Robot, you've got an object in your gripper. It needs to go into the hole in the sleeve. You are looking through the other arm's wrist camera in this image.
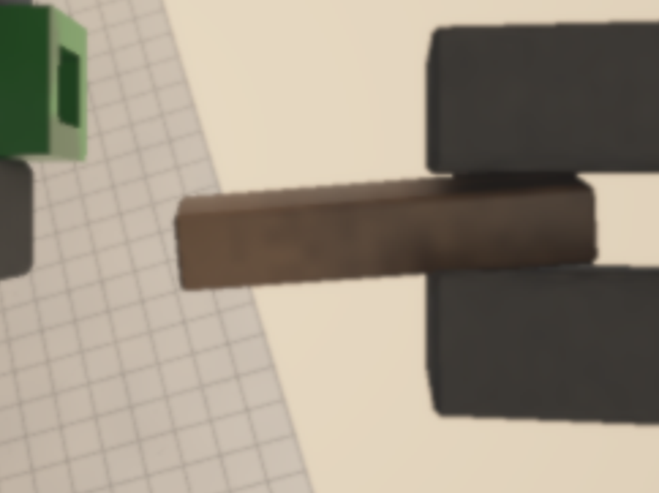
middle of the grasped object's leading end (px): [179, 242]
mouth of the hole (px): [69, 87]
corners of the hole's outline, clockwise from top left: [58, 42], [81, 56], [80, 129], [57, 122]
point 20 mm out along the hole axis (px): [318, 84]
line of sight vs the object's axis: 86°
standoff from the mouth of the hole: 9.3 mm
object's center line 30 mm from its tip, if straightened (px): [584, 247]
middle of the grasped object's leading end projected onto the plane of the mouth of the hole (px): [62, 241]
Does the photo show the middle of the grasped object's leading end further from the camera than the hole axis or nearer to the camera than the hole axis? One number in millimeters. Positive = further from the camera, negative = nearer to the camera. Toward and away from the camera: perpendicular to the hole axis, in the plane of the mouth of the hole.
-2.8
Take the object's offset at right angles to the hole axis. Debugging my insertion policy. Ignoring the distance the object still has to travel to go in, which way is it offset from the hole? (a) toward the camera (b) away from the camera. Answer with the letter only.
a
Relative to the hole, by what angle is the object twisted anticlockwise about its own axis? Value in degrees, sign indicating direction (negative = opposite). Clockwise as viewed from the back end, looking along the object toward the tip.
11
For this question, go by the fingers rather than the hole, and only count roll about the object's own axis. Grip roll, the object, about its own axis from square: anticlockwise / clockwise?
anticlockwise
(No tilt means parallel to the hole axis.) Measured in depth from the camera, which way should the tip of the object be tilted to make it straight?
Away from the camera
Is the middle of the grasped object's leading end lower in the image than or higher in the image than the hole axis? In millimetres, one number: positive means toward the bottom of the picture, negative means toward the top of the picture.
12.4
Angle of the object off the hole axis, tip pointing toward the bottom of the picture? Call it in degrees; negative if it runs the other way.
5
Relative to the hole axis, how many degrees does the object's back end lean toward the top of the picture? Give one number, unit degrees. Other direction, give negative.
5
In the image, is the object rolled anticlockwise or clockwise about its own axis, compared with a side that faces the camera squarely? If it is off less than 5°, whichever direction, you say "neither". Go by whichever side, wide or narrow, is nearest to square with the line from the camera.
anticlockwise
